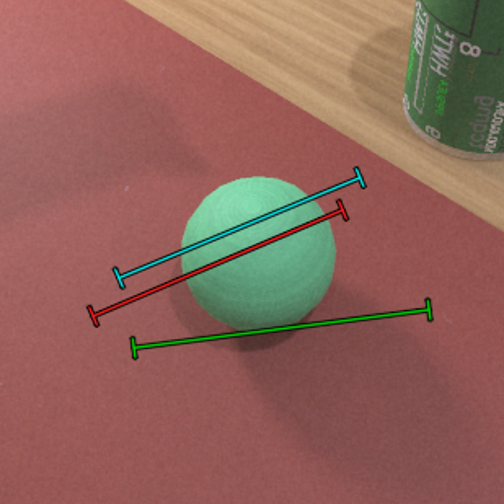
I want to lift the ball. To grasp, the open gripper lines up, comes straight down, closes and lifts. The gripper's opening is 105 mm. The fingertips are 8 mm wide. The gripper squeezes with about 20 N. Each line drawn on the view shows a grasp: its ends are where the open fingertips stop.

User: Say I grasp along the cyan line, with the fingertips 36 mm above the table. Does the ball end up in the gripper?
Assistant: Yes.
